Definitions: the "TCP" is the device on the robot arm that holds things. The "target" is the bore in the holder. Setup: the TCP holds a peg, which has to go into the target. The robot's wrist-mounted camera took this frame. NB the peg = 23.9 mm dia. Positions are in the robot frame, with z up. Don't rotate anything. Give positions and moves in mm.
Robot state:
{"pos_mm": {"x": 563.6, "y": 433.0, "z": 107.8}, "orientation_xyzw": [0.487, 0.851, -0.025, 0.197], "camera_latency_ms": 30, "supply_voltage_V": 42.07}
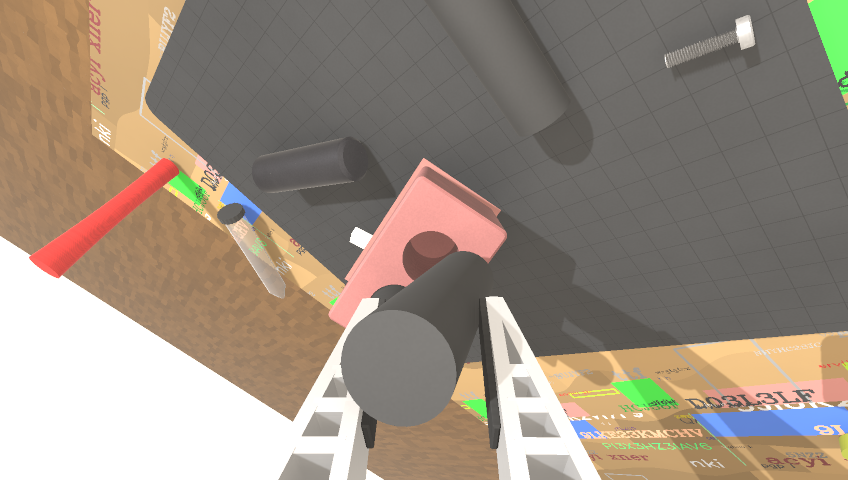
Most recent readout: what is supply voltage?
42.07 V
